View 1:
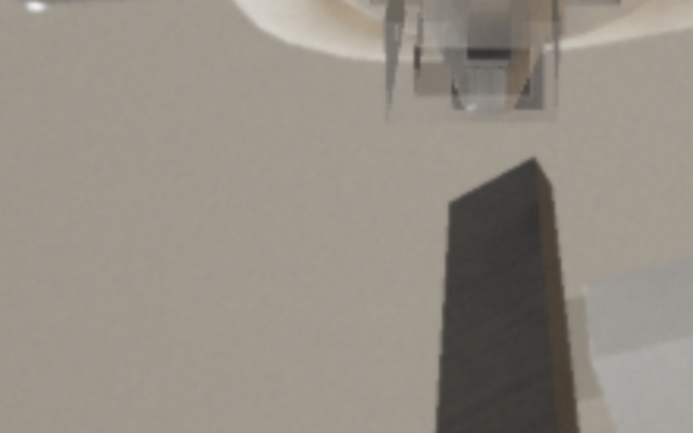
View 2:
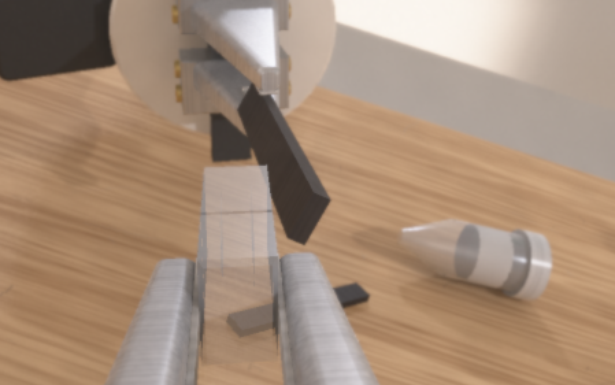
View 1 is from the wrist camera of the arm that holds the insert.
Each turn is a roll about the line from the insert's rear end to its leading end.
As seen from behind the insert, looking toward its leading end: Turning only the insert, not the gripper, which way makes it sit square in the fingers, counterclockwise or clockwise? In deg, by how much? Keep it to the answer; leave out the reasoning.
clockwise, 29 degrees

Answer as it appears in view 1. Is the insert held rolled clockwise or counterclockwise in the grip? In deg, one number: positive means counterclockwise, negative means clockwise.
29

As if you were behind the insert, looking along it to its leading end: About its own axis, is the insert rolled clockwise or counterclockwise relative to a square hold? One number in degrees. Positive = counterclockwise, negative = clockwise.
29

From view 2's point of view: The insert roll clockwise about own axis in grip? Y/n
yes
